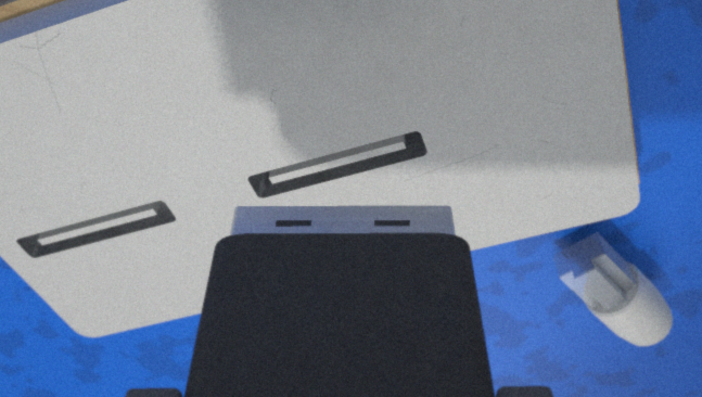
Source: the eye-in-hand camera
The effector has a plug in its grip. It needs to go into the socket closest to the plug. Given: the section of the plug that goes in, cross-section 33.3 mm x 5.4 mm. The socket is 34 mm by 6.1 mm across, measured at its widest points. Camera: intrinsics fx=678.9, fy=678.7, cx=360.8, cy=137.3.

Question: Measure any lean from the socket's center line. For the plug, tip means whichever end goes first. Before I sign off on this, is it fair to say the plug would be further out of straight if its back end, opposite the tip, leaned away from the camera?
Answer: Yes
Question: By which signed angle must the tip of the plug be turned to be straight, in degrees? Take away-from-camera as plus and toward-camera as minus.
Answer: +1.7°
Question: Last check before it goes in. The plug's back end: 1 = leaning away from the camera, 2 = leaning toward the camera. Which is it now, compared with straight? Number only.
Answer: 1
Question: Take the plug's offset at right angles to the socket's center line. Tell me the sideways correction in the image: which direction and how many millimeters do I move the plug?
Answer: Left, 1 mm
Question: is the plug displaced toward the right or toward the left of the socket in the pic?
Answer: toward the right
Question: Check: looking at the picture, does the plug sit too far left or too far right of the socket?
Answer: Too far right
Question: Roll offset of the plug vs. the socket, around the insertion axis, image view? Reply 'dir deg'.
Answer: cw 19.1
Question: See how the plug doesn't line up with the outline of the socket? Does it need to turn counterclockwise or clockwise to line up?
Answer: counterclockwise
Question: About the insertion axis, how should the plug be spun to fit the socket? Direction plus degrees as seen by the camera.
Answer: CCW 19.1°
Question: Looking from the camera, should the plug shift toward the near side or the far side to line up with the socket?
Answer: Far side
